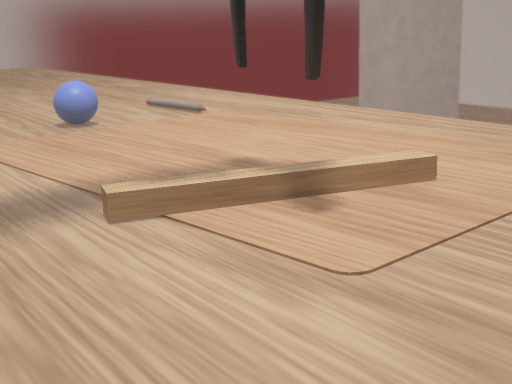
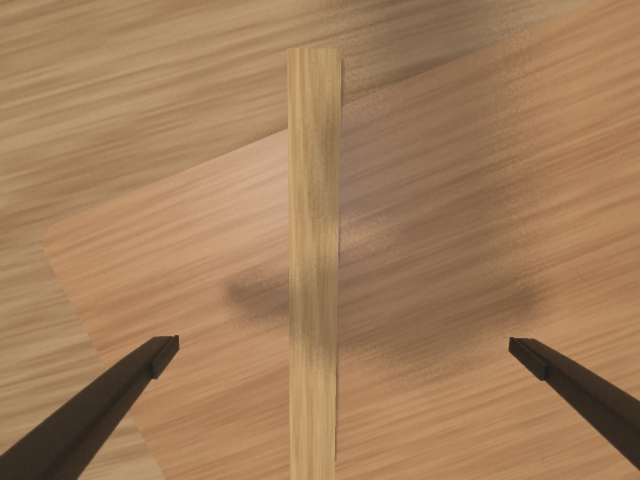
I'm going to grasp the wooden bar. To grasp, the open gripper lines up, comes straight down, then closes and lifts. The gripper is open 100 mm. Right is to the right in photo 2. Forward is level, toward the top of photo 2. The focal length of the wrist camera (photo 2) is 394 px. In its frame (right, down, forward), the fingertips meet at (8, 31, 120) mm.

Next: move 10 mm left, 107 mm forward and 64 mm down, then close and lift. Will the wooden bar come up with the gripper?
No.

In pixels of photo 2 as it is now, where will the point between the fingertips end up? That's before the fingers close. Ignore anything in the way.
(312, 35)

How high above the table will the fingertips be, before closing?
3 mm

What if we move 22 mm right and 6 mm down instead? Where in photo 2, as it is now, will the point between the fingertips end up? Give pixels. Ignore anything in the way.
(413, 334)

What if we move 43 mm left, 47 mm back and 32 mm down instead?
(231, 419)

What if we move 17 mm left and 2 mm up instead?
(289, 347)

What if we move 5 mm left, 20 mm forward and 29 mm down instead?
(324, 259)
